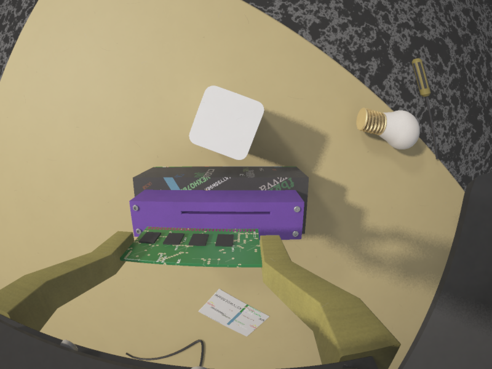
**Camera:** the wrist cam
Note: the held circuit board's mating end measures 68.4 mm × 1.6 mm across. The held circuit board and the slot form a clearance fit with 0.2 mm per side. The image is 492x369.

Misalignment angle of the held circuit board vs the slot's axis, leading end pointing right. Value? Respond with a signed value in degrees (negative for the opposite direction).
0
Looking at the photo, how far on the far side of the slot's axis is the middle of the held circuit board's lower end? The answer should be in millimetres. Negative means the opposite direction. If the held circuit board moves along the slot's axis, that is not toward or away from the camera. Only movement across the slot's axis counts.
-2.1
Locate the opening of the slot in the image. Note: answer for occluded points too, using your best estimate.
[225, 213]
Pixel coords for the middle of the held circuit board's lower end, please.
[200, 229]
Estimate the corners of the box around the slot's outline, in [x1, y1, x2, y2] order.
[182, 211, 269, 214]
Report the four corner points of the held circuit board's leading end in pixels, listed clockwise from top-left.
[149, 226], [255, 228], [255, 231], [149, 228]
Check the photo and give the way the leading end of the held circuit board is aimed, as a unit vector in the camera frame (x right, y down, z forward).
[0.00, -0.22, 0.97]
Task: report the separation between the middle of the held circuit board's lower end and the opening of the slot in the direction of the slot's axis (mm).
44.7 mm
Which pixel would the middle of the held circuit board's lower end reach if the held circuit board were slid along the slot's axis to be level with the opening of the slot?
[210, 206]
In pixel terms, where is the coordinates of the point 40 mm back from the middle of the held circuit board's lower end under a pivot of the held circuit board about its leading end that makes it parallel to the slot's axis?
[187, 263]
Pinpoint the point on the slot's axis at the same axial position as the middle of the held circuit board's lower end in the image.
[220, 238]
